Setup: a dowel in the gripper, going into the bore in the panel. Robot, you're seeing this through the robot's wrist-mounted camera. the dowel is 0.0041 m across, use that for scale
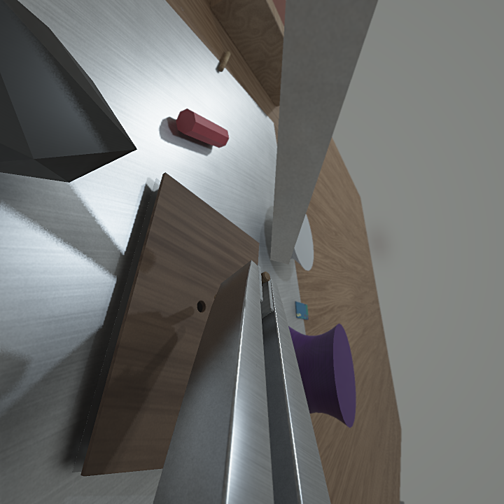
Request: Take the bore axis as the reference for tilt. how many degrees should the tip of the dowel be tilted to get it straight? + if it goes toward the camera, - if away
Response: +5.6°
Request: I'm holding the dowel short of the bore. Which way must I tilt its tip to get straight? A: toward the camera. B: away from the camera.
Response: A
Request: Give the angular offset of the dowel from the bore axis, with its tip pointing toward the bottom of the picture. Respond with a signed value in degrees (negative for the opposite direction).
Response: 8.6
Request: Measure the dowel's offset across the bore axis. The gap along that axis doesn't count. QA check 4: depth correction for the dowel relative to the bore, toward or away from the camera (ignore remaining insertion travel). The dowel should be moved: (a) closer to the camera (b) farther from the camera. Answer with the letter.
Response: a
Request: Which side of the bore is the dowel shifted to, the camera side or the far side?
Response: The far side, 1.5 mm.
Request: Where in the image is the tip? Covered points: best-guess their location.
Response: (217, 298)
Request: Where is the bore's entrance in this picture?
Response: (201, 306)
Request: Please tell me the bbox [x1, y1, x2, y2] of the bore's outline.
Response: [197, 300, 205, 312]
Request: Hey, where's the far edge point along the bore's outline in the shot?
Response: (205, 305)
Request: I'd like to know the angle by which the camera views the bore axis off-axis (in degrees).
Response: 45.2°
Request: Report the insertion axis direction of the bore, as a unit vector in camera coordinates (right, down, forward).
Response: [-0.80, 0.24, 0.55]
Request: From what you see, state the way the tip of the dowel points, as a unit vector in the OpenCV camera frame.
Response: [-0.70, 0.38, 0.60]
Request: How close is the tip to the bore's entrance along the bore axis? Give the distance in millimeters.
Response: 9.3 mm
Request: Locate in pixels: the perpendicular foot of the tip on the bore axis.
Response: (215, 303)
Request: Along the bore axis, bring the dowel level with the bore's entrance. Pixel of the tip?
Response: (202, 301)
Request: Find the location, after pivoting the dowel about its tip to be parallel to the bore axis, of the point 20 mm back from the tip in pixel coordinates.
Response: (251, 291)
